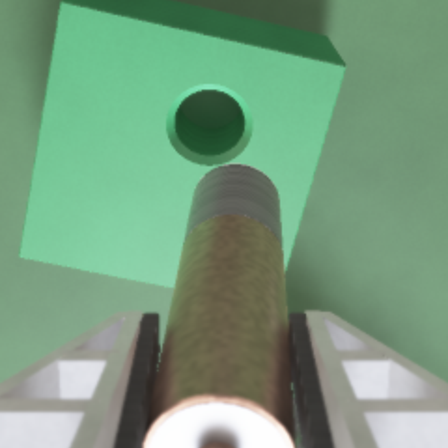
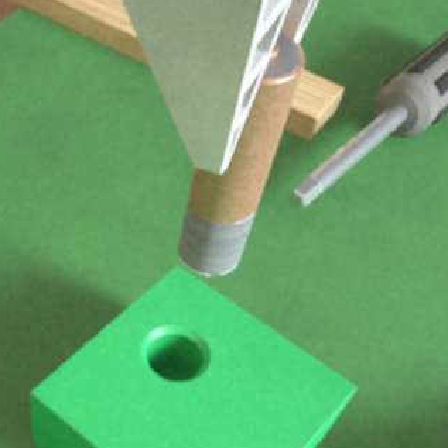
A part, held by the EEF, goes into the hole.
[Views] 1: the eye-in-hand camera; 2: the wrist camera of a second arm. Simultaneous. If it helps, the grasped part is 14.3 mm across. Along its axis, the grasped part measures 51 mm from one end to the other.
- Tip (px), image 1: (236, 202)
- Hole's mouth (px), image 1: (209, 125)
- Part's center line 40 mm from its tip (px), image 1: (224, 381)
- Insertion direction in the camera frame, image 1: [0.00, -0.28, 0.96]
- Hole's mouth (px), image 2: (175, 353)
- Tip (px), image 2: (208, 251)
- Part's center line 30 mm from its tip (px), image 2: (236, 147)
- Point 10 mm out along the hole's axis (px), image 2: (181, 330)
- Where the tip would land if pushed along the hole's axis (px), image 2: (184, 340)
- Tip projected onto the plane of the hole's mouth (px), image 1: (233, 126)
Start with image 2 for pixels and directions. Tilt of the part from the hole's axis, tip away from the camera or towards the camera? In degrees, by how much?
Away, 3°
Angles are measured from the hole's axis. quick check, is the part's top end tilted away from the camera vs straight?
no
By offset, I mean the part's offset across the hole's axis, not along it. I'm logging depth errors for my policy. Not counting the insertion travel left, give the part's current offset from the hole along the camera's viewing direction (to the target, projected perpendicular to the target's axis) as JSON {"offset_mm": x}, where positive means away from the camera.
{"offset_mm": 4.8}
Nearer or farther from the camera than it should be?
farther
